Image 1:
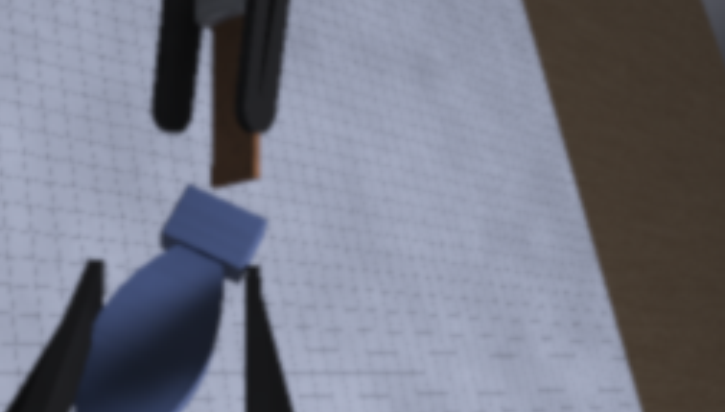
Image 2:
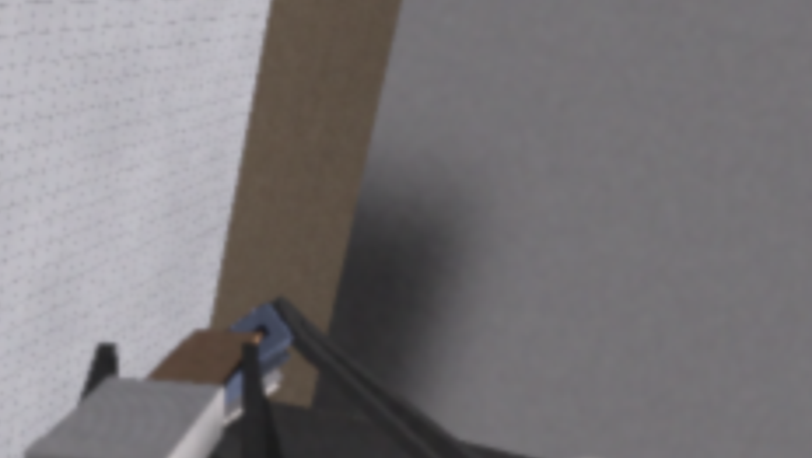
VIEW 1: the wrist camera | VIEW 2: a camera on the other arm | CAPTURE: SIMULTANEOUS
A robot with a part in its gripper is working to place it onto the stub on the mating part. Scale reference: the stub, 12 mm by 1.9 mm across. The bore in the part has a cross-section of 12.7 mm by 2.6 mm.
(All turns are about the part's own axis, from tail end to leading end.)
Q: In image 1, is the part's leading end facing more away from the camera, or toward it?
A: away

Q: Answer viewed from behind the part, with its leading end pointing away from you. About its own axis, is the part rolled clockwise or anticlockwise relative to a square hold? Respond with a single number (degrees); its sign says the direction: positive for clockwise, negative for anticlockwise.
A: 3
